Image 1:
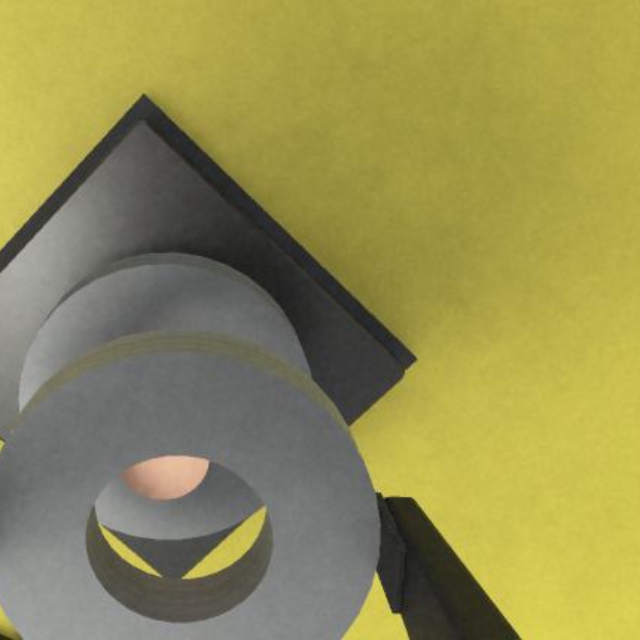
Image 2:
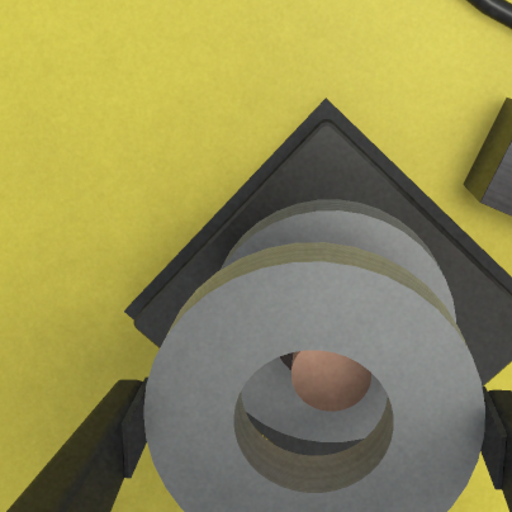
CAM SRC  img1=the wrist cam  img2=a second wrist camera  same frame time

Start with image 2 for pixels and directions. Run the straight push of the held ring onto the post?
Yes. It's lined up and straight, so push it straight on.
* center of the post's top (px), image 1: [161, 456]
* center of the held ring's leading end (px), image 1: [180, 503]
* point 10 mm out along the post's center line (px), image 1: [159, 483]
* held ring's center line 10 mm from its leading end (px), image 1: [179, 535]
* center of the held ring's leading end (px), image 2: [314, 391]
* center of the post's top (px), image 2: [331, 375]
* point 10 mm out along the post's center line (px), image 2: [331, 399]
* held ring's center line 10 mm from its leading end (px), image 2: [313, 418]
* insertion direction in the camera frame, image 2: [0.03, -0.25, 0.97]
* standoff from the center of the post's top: 12 mm
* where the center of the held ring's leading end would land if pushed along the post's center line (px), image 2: [315, 363]
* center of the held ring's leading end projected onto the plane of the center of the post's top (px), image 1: [181, 470]
